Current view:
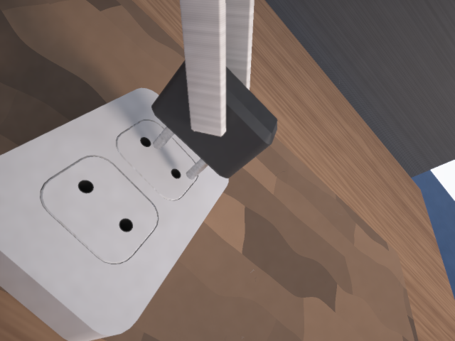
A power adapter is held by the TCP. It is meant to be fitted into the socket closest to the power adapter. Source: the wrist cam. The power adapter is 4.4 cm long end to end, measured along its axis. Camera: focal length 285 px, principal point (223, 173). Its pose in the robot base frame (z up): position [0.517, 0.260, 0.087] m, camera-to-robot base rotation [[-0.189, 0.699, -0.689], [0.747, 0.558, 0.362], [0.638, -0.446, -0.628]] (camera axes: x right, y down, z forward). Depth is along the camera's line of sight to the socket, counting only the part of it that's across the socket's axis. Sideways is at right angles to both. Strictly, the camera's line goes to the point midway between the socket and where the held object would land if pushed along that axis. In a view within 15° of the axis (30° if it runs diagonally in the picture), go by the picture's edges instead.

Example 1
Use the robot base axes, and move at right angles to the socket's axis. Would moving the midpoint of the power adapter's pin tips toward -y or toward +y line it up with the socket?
-y
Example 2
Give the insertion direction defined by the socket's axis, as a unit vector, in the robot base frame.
[0.00, 0.00, -1.00]
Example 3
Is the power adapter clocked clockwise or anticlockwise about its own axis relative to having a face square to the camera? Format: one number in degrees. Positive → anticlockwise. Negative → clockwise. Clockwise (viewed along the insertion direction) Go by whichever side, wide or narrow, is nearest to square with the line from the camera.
1
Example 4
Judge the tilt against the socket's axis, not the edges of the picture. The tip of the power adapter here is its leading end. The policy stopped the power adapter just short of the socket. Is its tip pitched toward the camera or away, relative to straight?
Its tip is pitched toward the camera.
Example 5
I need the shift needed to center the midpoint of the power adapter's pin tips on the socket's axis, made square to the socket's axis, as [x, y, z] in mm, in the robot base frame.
[-1.3, -4.4, 0.0]
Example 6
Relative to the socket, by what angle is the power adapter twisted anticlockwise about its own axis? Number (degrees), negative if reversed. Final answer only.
3
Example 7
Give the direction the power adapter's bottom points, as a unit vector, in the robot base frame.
[0.09, 0.03, -1.00]
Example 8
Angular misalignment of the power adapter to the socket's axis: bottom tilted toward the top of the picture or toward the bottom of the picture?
down
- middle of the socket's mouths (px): (161, 158)
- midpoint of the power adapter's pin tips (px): (173, 161)
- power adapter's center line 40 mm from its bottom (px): (233, 99)
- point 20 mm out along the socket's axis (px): (186, 133)
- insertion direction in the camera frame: [-0.64, 0.45, 0.63]
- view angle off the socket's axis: 43°
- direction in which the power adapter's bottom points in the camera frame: [-0.63, 0.52, 0.58]
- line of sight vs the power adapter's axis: 49°
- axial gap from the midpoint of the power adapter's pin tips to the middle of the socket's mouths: 4.3 mm
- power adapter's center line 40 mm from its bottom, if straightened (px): (234, 106)
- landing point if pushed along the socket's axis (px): (168, 165)
